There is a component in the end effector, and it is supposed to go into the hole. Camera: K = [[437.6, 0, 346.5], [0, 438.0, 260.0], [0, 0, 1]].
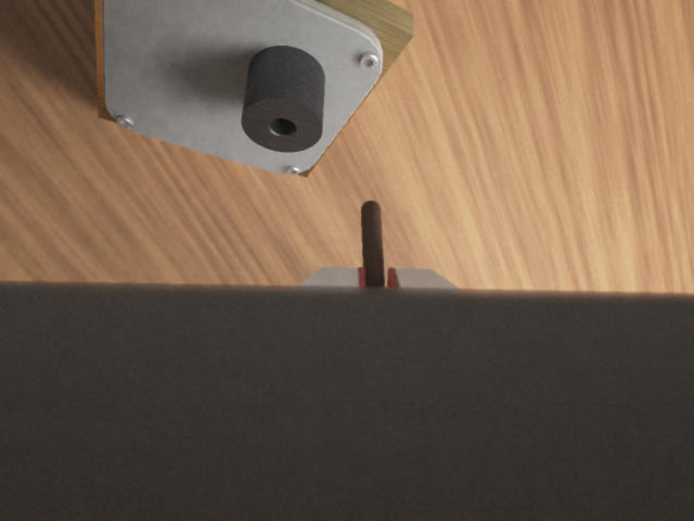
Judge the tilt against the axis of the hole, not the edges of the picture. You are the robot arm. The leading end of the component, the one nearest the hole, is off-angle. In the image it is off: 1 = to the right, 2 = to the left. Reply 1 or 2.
2
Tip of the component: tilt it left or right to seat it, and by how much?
Right by 2°
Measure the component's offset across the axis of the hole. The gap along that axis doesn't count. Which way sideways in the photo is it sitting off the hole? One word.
right
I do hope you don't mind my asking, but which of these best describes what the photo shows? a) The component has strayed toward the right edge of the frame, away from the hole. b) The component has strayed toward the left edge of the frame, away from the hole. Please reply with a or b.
a
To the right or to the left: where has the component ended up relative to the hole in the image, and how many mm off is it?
To the right, 20.4 mm
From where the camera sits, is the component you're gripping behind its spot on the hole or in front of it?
In front
